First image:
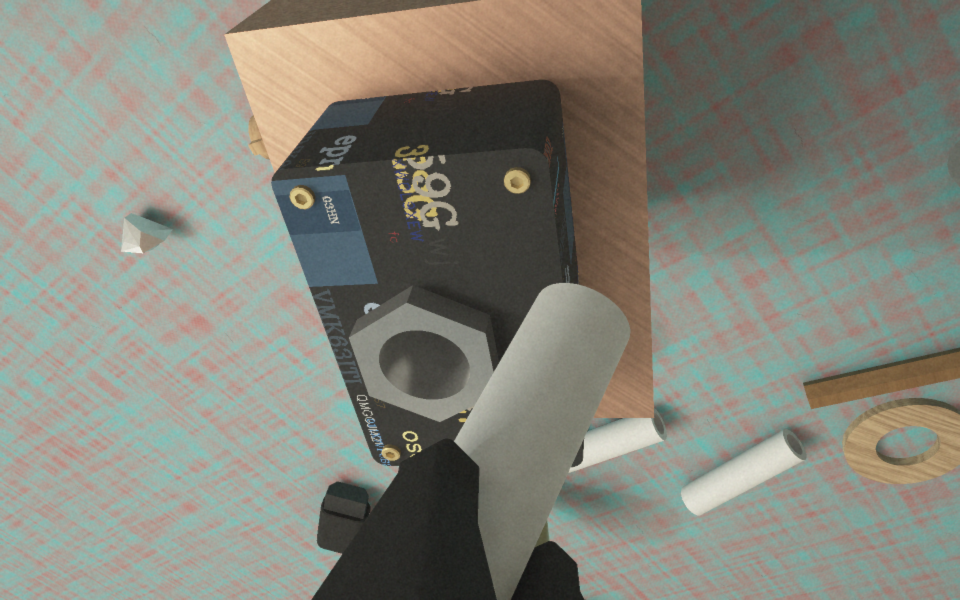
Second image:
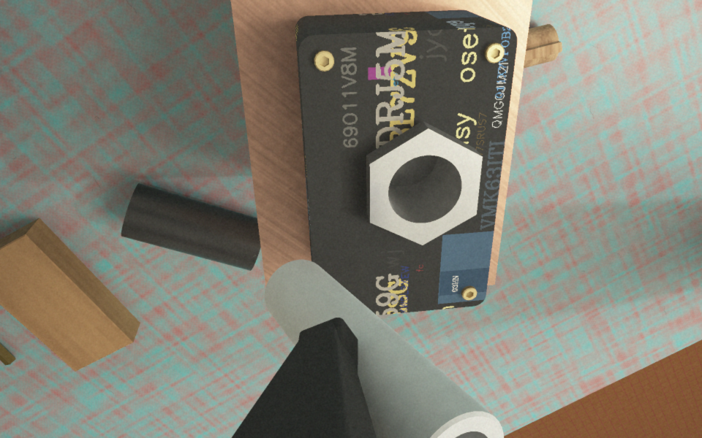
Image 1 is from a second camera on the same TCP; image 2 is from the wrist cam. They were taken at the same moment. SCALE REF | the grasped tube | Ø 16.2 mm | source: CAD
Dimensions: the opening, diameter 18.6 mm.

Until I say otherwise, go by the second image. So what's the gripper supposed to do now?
Swing the grasped tube's back end 21.9° to the left and 5.6° away from the viewer, pivoting on its tip. Shift the grasped tube 37 mm to the right and 12 mm toward the viewer. Then push it straight in.
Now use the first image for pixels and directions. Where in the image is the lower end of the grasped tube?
(582, 319)
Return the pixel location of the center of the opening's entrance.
(424, 366)
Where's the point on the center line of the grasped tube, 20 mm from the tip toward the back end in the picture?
(532, 416)
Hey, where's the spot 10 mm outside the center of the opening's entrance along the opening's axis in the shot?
(413, 402)
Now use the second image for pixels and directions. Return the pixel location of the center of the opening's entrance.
(425, 190)
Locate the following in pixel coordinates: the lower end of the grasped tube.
(296, 291)
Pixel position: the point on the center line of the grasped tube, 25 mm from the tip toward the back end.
(341, 339)
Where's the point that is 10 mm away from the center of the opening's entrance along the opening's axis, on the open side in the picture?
(435, 208)
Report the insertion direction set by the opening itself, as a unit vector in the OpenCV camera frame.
[-0.12, -0.47, 0.87]
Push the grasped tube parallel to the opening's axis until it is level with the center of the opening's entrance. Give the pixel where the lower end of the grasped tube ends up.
(295, 266)
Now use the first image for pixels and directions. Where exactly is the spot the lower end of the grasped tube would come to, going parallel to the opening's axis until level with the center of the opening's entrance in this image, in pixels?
(584, 280)
